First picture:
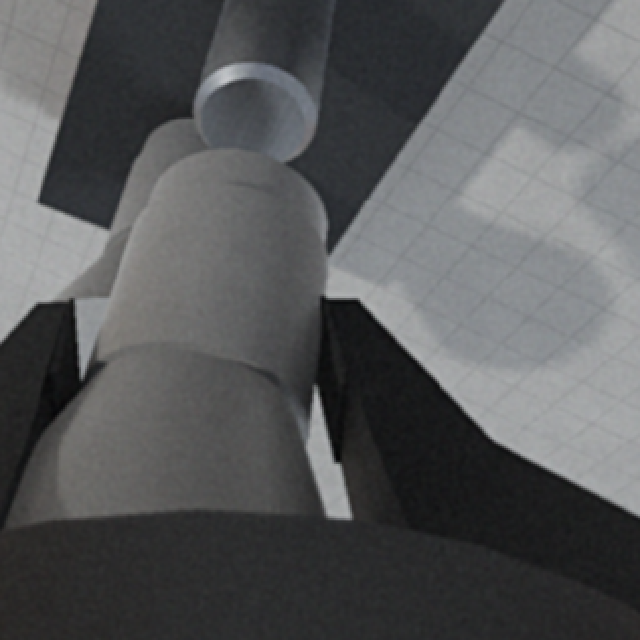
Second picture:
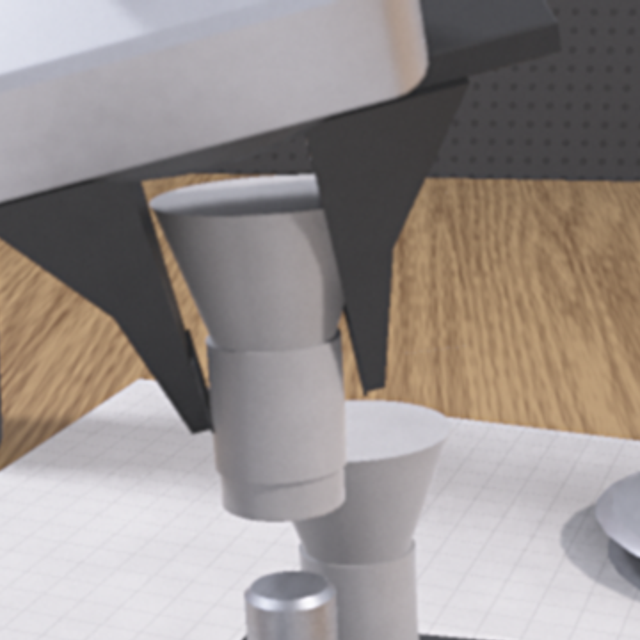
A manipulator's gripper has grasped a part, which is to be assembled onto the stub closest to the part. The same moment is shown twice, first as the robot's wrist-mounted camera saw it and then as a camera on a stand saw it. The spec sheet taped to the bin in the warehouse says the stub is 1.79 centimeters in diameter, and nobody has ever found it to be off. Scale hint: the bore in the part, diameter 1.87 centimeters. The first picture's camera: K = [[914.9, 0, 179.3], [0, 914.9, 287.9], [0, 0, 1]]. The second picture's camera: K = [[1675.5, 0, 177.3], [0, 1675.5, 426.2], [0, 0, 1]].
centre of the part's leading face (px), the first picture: (237,219)
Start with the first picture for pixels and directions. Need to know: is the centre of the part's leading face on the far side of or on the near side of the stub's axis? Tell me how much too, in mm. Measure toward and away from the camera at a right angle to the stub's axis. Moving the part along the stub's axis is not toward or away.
far side, 4.3 mm
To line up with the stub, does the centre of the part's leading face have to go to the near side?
yes
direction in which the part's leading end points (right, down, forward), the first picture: [0.19, -0.71, 0.68]
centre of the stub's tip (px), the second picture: (289,585)
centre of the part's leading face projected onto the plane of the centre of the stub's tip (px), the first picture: (252,148)
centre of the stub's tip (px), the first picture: (252,123)
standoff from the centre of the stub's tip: 15.9 mm
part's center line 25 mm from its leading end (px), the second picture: (275,377)
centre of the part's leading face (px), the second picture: (283,501)
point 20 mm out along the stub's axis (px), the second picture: (283,488)
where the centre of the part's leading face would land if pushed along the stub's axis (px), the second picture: (287,576)
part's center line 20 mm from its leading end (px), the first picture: (212,329)
